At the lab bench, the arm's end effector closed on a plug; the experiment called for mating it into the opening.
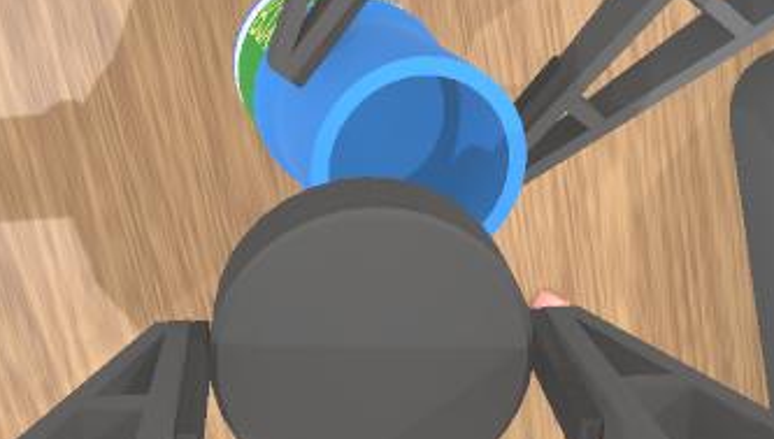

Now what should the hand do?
Swing the plug's rear end 7.9° to the right, pivoting on its leading end. Shift the plug 11.9 mm to the right and 9.9 mm toward the top of the picture. Then slide it straight in.
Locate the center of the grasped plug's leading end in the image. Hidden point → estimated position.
(351, 254)
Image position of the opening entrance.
(419, 168)
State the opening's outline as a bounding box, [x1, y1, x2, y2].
[328, 75, 509, 255]
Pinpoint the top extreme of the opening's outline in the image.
(424, 75)
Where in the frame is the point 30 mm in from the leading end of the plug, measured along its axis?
(368, 344)
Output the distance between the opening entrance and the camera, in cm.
16.5 cm
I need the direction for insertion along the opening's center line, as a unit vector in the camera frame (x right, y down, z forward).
[-0.15, -0.42, 0.90]
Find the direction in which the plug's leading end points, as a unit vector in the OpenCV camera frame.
[-0.01, -0.43, 0.90]
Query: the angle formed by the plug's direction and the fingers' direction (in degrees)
0.0°
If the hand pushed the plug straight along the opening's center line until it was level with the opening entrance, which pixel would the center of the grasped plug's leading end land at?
(340, 235)
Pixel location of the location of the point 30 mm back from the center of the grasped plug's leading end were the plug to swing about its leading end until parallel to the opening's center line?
(402, 340)
